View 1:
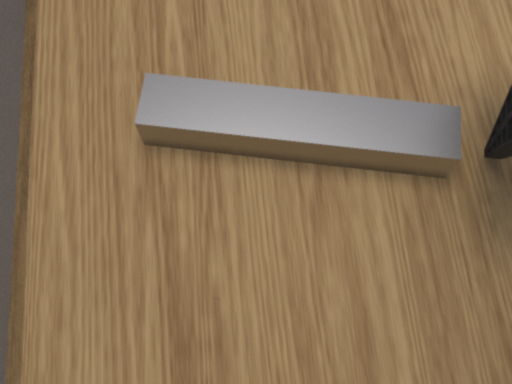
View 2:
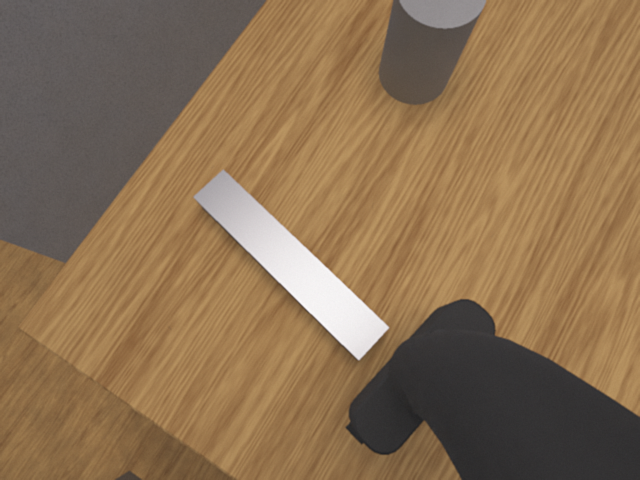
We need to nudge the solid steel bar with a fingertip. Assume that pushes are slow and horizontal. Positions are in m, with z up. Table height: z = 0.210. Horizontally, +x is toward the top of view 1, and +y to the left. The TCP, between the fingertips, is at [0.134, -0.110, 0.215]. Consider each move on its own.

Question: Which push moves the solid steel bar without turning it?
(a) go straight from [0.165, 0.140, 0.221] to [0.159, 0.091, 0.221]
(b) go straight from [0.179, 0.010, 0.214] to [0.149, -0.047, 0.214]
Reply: (a)
